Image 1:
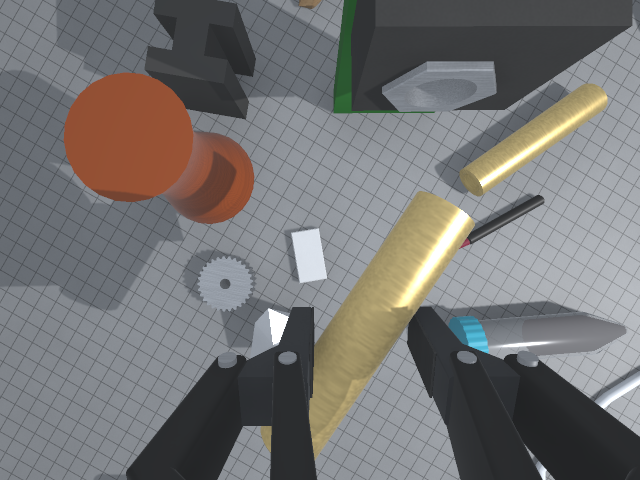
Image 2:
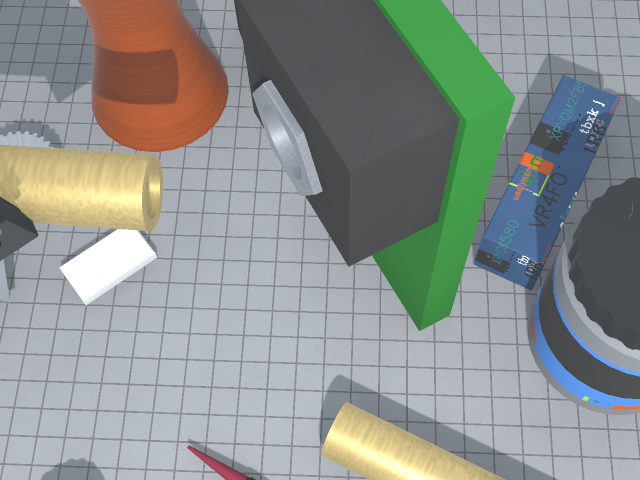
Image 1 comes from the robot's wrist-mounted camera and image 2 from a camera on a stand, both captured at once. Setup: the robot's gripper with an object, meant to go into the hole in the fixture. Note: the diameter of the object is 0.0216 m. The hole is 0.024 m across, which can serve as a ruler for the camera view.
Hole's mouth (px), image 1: [439, 94]
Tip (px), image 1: [444, 209]
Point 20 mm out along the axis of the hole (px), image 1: [439, 151]
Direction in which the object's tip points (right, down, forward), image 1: [0.55, -0.83, -0.03]
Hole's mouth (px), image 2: [282, 142]
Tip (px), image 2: [153, 192]
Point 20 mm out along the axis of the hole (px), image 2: [221, 171]
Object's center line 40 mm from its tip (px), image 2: [15, 183]
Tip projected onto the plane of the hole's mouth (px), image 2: [280, 132]
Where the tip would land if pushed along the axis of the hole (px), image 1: [444, 87]

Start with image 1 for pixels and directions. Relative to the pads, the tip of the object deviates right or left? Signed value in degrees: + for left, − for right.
-34

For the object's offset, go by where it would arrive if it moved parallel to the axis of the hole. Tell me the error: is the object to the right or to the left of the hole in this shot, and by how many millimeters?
To the right, 2 millimeters

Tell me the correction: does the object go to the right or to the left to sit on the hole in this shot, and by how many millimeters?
To the left, 2 millimeters

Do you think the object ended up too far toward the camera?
Yes

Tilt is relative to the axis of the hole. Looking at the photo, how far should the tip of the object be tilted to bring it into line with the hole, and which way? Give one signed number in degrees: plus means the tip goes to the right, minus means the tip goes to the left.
-32°
